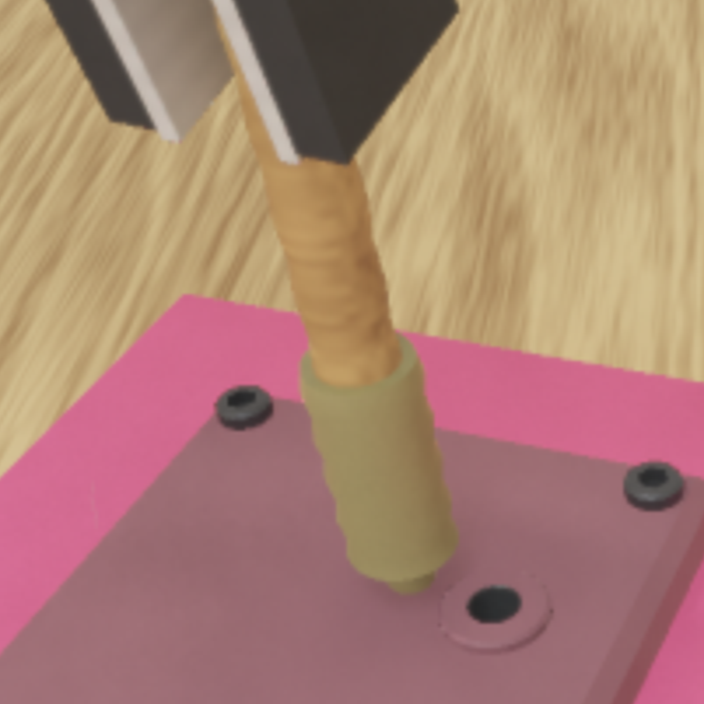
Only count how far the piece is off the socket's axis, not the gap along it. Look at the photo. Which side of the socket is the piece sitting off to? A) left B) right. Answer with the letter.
A
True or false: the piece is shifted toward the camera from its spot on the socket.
False
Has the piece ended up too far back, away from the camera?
Yes
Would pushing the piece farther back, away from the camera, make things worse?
Yes
